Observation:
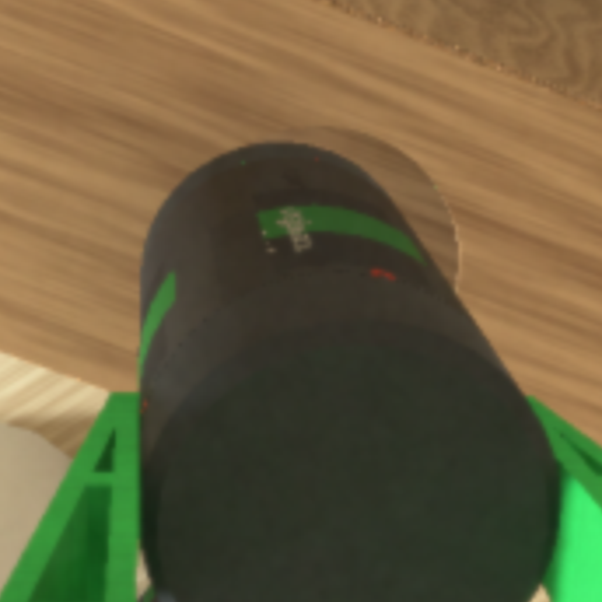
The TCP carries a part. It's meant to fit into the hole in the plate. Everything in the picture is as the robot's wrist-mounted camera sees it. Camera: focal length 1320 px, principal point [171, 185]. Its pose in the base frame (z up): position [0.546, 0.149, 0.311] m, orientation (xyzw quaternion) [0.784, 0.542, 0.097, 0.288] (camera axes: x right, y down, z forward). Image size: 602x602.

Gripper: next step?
Tilt the part's back end 3° to the near side, pivoting on its leading end. Shift the part 7 mm right and 6 mm to the far side. Then guide it straight in.
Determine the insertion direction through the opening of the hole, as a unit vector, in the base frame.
[0.29, -0.27, -0.92]
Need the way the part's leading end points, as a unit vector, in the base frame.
[0.24, -0.29, -0.93]
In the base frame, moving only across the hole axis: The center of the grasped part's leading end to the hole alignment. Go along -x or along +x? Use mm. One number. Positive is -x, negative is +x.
-6
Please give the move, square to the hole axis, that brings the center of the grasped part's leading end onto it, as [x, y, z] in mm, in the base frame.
[6.4, 6.2, 0.2]
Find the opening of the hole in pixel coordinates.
[316, 267]
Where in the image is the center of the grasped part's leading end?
[275, 270]
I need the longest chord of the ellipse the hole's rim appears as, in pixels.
289 px
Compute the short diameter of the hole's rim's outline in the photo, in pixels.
275 px
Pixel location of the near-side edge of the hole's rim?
[281, 130]
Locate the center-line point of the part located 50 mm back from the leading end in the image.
[312, 394]
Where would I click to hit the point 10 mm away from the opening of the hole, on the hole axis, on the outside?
[321, 284]
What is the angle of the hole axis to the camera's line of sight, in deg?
17°
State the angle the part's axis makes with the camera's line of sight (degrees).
19°
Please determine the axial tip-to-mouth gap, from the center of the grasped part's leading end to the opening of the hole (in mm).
15 mm
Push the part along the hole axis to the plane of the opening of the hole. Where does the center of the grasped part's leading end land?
[270, 247]
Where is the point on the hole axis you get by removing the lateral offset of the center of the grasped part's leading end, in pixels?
[324, 292]
